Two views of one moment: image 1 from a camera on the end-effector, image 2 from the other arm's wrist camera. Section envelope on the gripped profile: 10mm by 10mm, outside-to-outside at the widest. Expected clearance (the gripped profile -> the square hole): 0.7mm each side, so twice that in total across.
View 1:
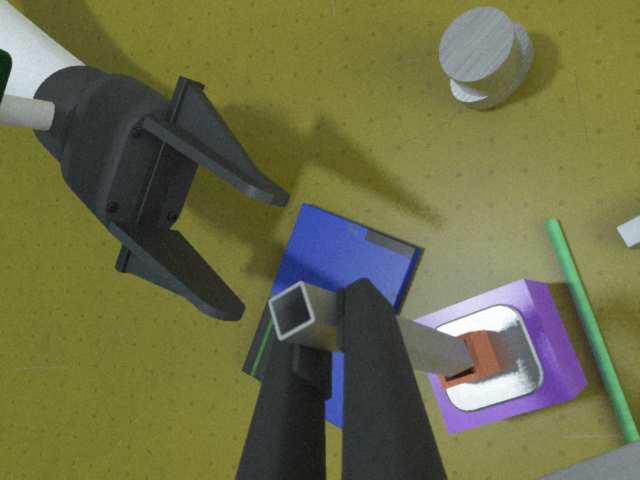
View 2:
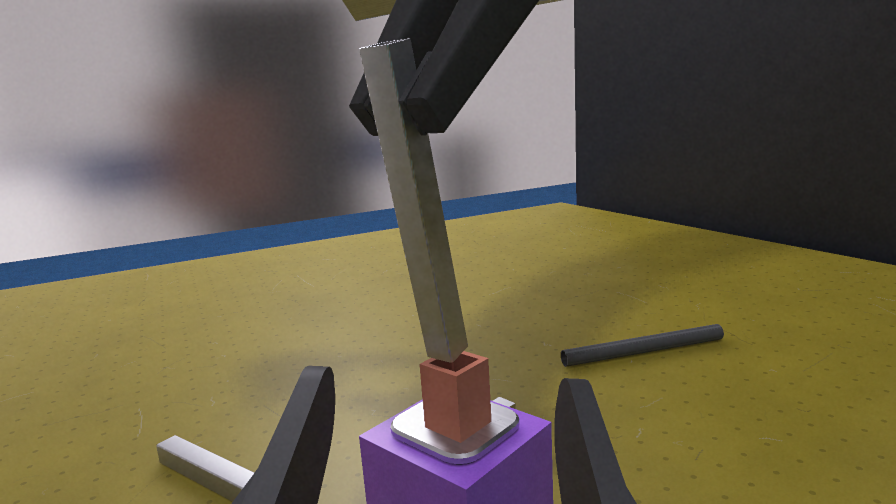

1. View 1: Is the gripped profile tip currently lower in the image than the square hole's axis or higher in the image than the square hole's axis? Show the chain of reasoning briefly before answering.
Leading end at (455, 357), square hole at (455, 361)
Gap along the axis ≈ 3.4 mm
Pushed straight in, it lands at (458, 357)
Its miss has a component of 3.1 px toward the top of the picture
Scale that way ≈ 3.04 px/mm
Offset = 3.1 / 3.04 = 1.0 mm
Answer: Higher

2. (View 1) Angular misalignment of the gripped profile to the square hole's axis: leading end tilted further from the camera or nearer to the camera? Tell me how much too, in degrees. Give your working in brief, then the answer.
Leading end at (455, 357)
50 mm back along its center line: (386, 337)
If it were straight, that would be at (401, 371)
The difference has a component of 7.5 px further from the camera
At about 3.46 px/mm, that's 7.5 / 3.46 = 2.2 mm
Its back end leans asin(2.2 / 50) = 3° that way, so its leading end points nearer to the camera
Answer: 3 degrees nearer

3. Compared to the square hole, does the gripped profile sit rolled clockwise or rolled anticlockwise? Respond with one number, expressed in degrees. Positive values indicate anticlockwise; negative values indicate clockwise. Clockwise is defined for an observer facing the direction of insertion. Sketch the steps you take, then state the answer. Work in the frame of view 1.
Across its leading end, its midline runs from (449, 344) to (461, 371)
Matched to the square hole, that would run from (451, 343) to (460, 372)
So it's rolled about 6° anticlockwise
Answer: 6

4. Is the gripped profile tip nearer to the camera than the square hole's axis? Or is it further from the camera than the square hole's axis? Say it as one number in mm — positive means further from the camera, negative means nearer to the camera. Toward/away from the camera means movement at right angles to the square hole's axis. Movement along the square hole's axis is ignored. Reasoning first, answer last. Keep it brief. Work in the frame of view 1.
View 1: leading end at (455, 357), square hole at (455, 361)
View 2: leading end at (447, 351), square hole at (453, 361)
Let g be the gap along the axis, d the offset away from view 1's camera, and s the offset downward in view 1
s ≈ -1.0 mm
In view 1 it looks -0.4 mm out along the axis: 0.29 g + 0.96 d + 0.01 s = -0.4
In view 2 it looks 3.3 mm out along the axis: 0.91 g - 0.3 d + 0.28 s = 3.3
Solving: g = 3.5 mm, d = -1.5 mm
Answer: -1.5

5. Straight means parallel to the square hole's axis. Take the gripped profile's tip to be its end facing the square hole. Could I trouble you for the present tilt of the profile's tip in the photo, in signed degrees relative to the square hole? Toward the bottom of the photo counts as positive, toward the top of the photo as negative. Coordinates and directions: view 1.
+11°

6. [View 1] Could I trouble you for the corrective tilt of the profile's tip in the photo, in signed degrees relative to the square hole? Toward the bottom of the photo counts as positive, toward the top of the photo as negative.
-11°
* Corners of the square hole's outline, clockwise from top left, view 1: (434, 350), (464, 339), (477, 372), (445, 382)
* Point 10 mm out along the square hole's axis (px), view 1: (446, 363)
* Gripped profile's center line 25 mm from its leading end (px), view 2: (433, 282)
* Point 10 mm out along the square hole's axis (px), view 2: (452, 331)
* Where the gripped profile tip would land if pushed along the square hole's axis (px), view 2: (448, 360)
